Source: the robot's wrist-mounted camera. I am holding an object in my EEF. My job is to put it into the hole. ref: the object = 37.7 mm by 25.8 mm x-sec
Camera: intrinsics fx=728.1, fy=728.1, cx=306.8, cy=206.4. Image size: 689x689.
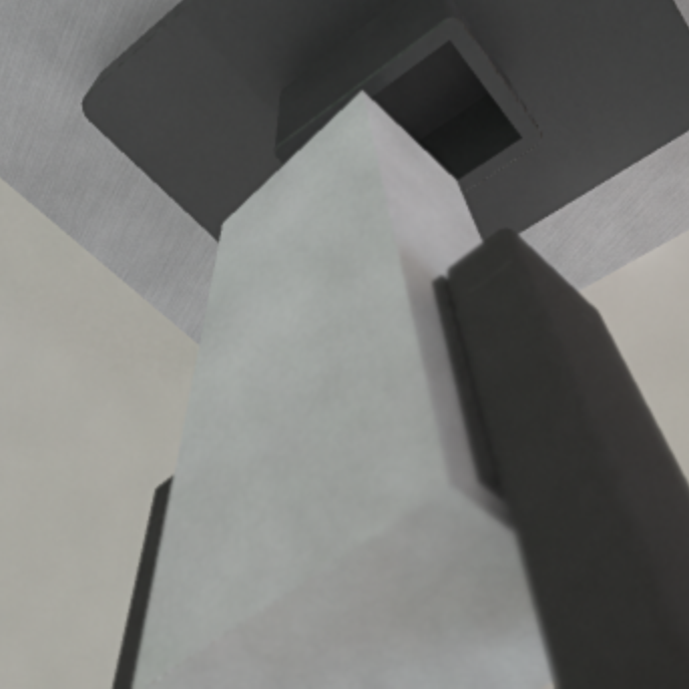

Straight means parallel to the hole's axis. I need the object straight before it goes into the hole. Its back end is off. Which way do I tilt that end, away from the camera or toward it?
Away from the camera.

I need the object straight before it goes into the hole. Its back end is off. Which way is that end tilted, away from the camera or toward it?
Toward the camera.

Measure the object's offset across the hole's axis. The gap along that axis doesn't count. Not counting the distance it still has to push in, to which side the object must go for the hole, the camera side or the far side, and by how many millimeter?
To the camera side, 2 mm.

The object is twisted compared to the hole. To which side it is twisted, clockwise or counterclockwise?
Counterclockwise

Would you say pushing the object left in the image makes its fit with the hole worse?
Yes

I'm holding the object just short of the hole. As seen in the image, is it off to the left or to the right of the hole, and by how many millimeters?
To the left, 15 mm
